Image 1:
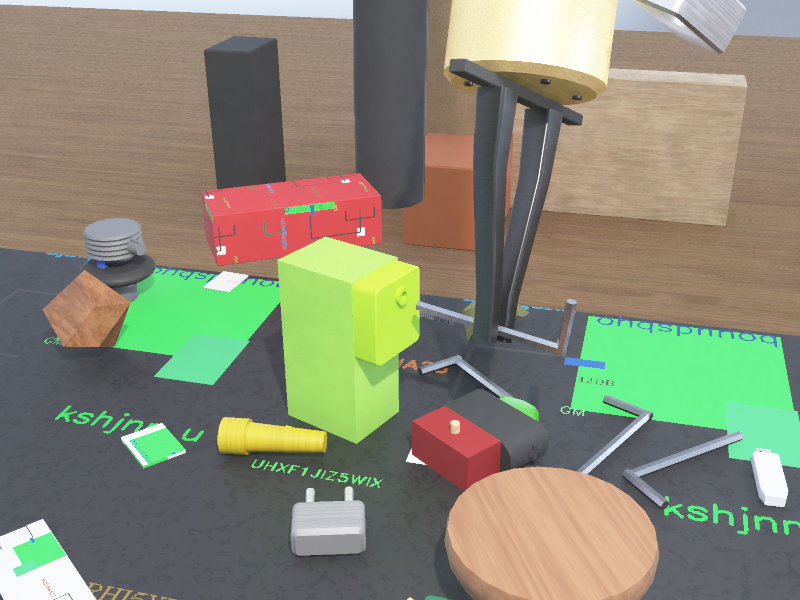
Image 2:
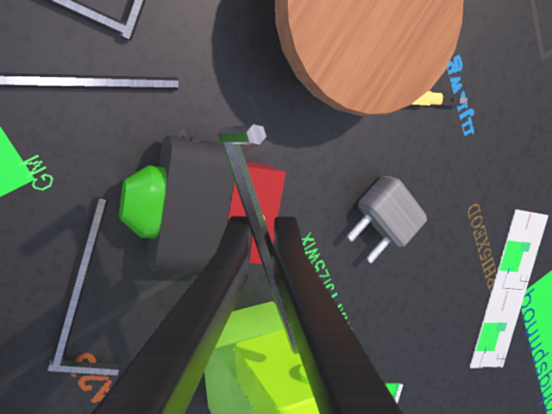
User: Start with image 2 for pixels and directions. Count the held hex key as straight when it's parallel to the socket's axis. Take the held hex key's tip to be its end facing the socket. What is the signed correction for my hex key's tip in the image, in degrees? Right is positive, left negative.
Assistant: -13.9°
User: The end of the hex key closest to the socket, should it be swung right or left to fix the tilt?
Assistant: It should be swung left.
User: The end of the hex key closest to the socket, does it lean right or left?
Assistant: It leans right.
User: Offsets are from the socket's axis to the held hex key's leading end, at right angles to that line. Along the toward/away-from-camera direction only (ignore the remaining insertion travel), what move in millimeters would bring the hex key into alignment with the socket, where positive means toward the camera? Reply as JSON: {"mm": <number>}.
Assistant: {"mm": 2.9}
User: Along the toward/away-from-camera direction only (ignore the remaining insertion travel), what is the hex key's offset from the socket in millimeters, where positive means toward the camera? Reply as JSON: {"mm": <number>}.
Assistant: {"mm": -2.9}
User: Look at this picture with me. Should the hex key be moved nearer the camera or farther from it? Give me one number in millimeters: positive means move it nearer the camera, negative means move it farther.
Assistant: +2.9 mm
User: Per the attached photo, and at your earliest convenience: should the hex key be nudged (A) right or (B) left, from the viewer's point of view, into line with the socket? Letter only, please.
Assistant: A
